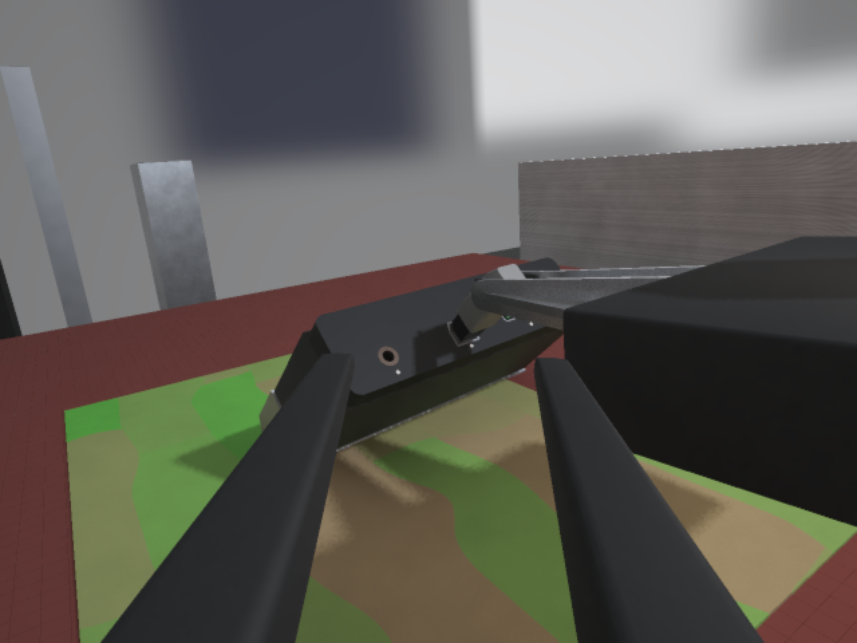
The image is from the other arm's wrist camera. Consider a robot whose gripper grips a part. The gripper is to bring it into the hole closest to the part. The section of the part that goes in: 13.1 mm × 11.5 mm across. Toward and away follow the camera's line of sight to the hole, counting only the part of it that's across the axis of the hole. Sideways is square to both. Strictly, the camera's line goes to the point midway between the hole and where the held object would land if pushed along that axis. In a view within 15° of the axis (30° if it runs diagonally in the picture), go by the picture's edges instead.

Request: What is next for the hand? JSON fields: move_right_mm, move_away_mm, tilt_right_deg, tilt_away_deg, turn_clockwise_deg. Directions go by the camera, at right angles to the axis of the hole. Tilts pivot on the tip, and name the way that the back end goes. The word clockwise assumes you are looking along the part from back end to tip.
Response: {"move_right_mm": 0.0, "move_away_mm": 0.0, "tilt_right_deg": 0, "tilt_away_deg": 0, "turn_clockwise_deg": 0}

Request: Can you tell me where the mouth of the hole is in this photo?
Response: (462, 331)

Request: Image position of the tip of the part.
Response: (463, 329)

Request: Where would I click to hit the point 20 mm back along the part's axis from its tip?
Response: (483, 307)

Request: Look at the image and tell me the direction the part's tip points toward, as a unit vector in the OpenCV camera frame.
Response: [-0.42, 0.53, 0.73]

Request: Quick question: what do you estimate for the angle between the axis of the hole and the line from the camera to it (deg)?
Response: 45

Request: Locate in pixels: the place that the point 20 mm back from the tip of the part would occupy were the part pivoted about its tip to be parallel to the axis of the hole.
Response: (483, 307)

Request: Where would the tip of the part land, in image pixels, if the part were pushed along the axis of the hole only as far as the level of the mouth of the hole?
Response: (462, 331)
